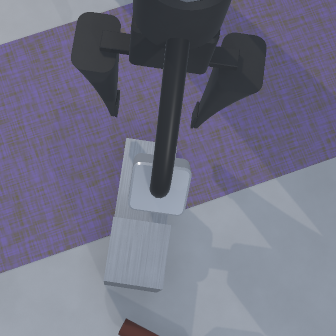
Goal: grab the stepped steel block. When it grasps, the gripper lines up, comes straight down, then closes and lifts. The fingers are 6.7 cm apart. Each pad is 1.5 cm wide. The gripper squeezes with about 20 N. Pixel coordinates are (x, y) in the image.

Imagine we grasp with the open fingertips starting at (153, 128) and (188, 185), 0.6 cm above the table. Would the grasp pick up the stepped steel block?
No.
